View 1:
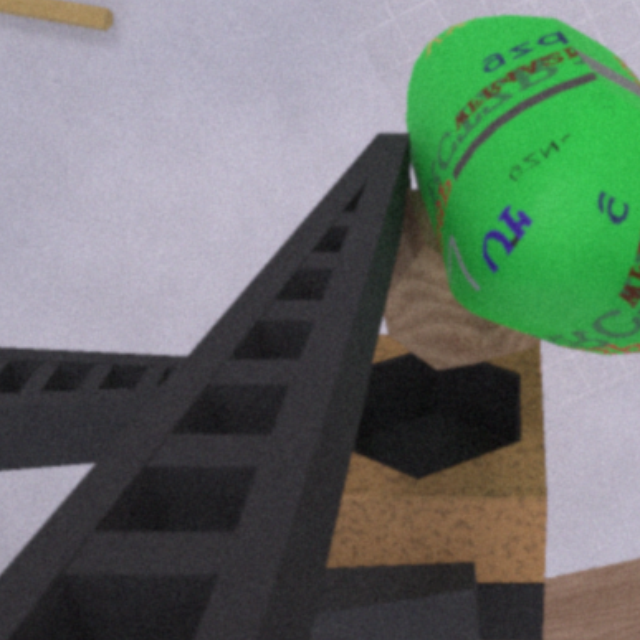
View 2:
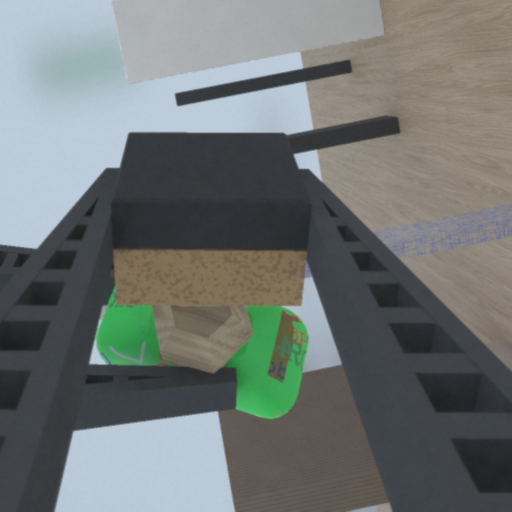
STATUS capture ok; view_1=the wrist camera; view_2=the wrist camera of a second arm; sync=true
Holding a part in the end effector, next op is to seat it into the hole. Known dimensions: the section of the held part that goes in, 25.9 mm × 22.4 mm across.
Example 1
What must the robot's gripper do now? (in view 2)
Swing the part's back end 33° toward the camera, pivoting on its leading end. Roll it 18° clockwise, as seen from its back end. Shift the part 1 mm right. Then slide it straight in.
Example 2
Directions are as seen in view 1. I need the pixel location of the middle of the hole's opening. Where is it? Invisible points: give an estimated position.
(427, 405)
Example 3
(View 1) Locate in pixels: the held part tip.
(425, 330)
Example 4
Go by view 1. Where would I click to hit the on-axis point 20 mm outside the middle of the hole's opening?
(425, 279)
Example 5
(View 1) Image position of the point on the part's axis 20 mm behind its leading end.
(507, 217)
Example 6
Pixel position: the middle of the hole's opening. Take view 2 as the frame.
(207, 259)
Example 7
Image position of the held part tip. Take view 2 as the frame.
(200, 305)
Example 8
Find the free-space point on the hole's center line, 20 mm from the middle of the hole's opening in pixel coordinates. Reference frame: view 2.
(205, 329)
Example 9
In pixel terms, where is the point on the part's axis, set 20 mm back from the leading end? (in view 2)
(201, 330)
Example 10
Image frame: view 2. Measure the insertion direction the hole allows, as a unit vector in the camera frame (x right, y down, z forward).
[0.00, -0.91, -0.41]
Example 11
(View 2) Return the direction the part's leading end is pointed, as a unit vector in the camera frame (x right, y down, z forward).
[-0.03, -0.54, -0.84]
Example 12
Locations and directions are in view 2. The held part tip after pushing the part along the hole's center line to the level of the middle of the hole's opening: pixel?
(201, 259)
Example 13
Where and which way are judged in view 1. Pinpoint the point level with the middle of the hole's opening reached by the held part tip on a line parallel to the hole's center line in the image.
(427, 411)
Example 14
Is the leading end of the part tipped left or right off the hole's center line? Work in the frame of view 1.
left
